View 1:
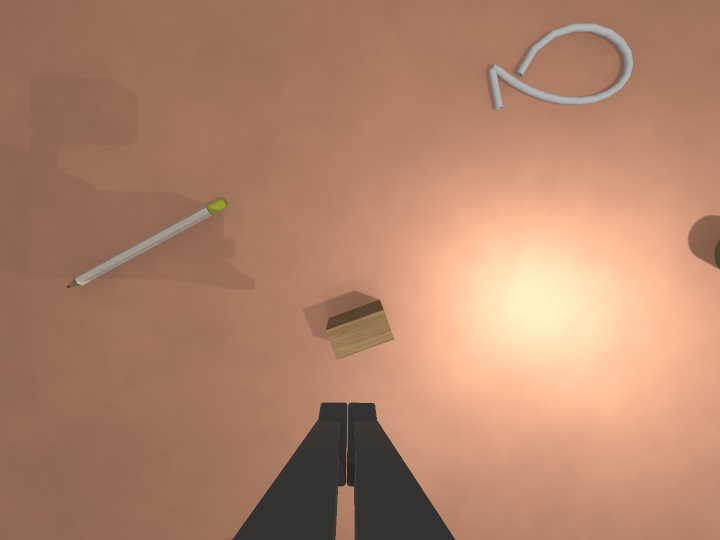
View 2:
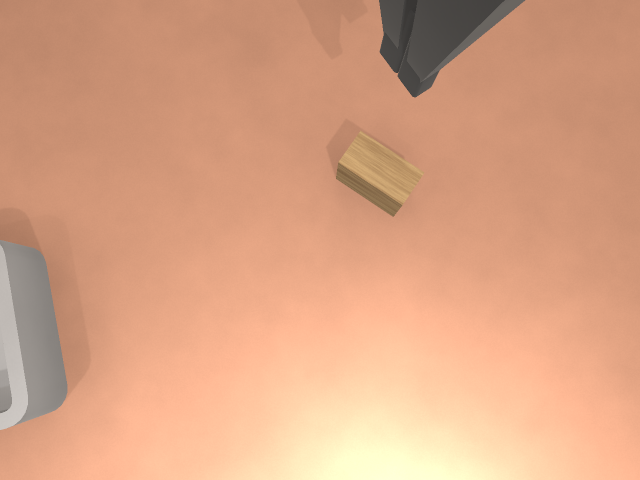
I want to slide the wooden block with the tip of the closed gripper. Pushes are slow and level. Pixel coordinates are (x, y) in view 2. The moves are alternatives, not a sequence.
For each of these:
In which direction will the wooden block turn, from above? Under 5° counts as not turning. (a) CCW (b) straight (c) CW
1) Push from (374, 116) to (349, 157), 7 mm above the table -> a
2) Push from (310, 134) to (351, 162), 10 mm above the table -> b
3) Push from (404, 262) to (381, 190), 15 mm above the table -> a
